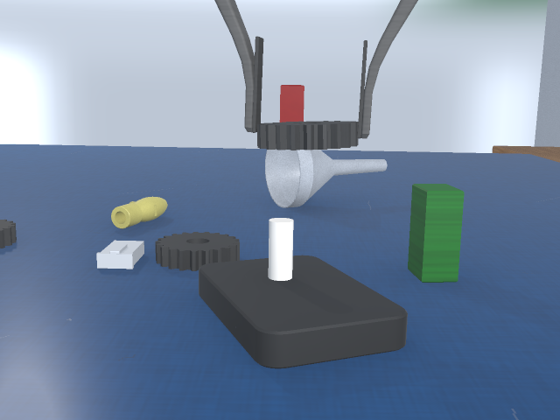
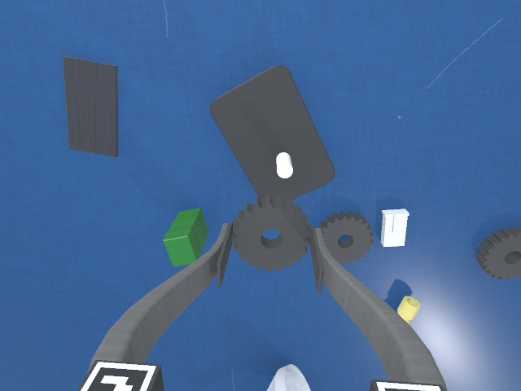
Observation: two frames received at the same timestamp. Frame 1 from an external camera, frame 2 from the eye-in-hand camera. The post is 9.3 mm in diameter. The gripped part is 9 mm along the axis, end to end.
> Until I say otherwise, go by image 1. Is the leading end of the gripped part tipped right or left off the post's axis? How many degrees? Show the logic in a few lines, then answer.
Leading end at [307, 146]
10 mm back along its center line: [307, 121]
If it were straight, that would be at [308, 121]
The difference has a component of 1.1 px left
At about 2.48 px/mm, that's 1.1 / 2.48 = 0.4 mm
Its rear end leans asin(0.4 / 10) = 2° that way, so its leading end points right
=> 2° right
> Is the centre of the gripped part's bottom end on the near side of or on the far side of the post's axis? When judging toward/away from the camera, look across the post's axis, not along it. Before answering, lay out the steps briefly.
Image 1: leading end at [307, 146], post at [281, 220]
Image 2: leading end at [270, 229], post at [284, 170]
Let g be the gap along the axis, d the offset away from image 1's camera, and s the offset to the right in image 1
s ≈ 9.7 mm
In image 1 it looks 30.3 mm out along the axis: 0.98 g + 0.2 d = 30.3
In image 2 it looks 30.2 mm out along the axis: 0.33 g + 0.94 d - 0.07 s = 30.2
Solving: g = 26.1 mm, d = 23.7 mm
=> Far side
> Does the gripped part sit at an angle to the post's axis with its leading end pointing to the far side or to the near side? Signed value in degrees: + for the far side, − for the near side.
-1
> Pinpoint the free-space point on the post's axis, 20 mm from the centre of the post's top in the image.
[282, 167]
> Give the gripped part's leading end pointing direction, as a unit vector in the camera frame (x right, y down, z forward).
[0.02, 0.99, 0.17]
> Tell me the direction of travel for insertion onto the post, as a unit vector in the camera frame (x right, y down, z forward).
[-0.02, 0.98, 0.19]
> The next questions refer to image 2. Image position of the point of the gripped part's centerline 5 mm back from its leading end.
[271, 234]
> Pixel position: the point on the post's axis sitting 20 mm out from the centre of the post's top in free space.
[286, 183]
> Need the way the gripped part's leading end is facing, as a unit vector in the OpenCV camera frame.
[-0.01, -0.41, 0.91]
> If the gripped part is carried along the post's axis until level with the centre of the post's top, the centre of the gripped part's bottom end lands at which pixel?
[270, 208]
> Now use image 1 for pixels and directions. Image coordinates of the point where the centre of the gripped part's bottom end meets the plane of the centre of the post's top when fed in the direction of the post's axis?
[306, 209]
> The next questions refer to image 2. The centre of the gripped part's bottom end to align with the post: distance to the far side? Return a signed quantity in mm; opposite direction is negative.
-23.8
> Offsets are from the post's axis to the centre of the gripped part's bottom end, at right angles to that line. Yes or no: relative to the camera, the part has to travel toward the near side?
Yes
